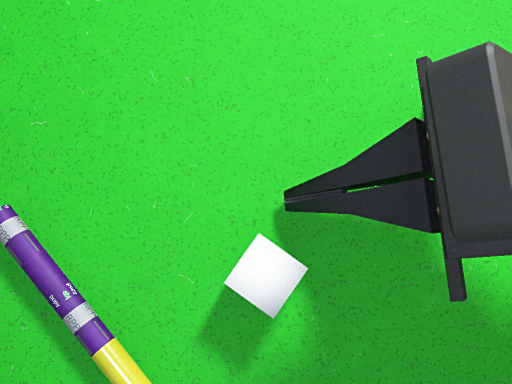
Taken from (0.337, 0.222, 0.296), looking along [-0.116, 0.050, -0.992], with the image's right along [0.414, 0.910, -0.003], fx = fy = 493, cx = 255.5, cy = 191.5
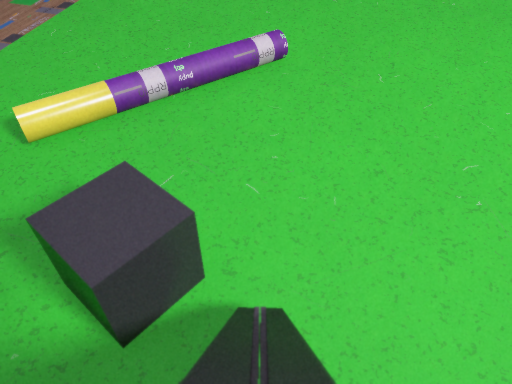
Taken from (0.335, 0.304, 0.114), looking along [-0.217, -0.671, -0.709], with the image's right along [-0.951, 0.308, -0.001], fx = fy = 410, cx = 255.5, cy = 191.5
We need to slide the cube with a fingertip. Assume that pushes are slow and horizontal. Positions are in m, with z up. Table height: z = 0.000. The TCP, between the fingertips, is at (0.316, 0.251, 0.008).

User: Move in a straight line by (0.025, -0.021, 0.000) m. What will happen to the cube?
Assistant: It slides along with almost no turn.

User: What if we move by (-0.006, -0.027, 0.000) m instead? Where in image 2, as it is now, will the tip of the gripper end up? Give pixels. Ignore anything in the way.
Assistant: (252, 242)

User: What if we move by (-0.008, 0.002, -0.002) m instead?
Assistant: (287, 322)
